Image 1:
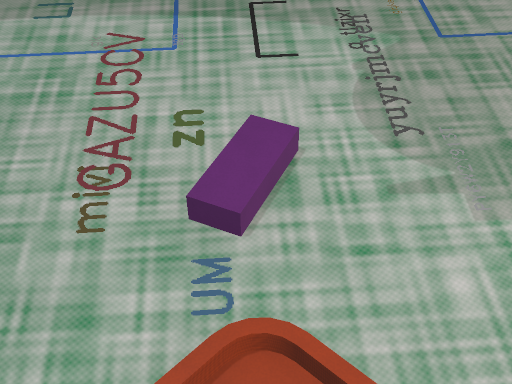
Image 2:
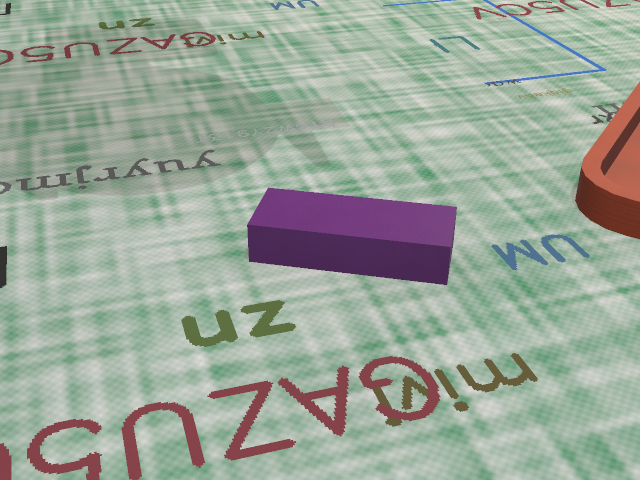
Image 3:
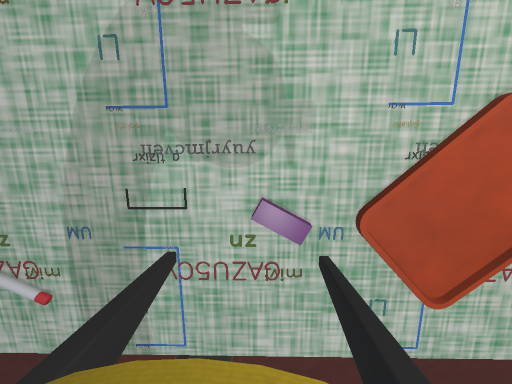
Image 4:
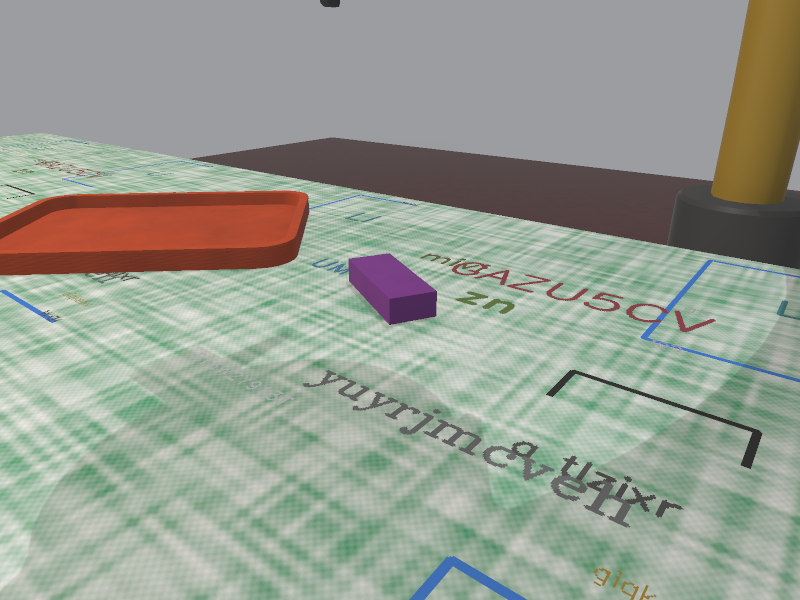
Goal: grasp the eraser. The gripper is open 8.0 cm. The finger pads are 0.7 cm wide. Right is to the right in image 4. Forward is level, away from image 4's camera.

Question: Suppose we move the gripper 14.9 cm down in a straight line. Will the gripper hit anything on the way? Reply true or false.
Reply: true
